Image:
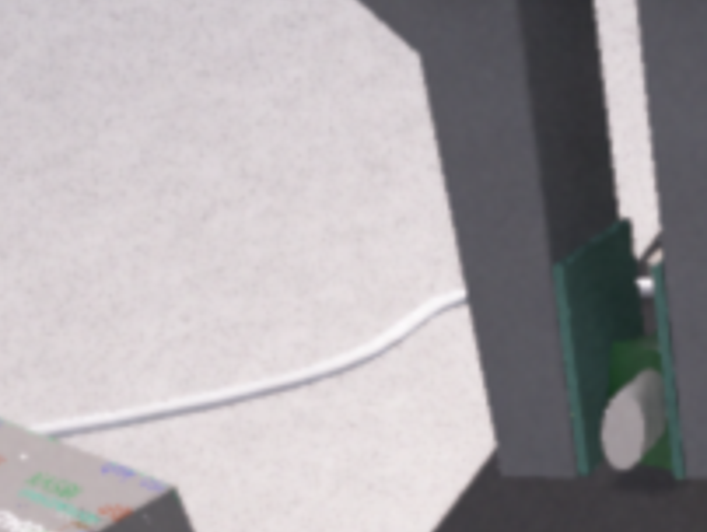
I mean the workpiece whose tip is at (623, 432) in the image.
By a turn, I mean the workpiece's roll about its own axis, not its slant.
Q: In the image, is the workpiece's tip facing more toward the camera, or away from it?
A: Toward
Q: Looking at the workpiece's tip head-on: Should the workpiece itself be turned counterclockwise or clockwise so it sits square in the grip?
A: Counterclockwise
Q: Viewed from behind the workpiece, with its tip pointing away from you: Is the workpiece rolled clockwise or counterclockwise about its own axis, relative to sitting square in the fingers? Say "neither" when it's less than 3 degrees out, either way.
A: Counterclockwise
